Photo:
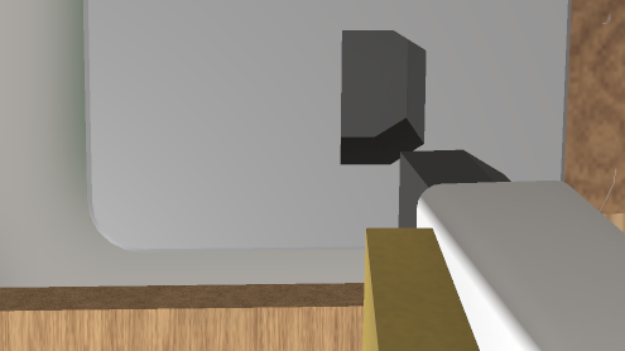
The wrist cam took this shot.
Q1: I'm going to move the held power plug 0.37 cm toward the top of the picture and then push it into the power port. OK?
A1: Not yet. Tilt the held power plug's tail end 3.7° to the left, pivoting on its tip. Then make that move, and slide it straight in.
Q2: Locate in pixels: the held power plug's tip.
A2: (449, 234)
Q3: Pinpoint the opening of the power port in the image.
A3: (383, 97)
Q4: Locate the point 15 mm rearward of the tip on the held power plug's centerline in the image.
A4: (496, 296)
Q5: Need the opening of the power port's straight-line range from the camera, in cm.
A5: 16.5 cm
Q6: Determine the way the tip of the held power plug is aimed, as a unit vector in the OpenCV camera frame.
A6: [-0.09, -0.16, 0.98]
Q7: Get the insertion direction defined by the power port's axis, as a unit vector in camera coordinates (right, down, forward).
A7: [-0.02, -0.15, 0.99]
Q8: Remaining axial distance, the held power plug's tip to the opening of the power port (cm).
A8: 4.19 cm
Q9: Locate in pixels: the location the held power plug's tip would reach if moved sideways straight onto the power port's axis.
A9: (449, 199)
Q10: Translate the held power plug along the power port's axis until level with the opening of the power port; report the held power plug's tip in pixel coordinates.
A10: (383, 124)
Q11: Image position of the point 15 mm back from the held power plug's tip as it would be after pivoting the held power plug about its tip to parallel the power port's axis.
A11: (485, 294)
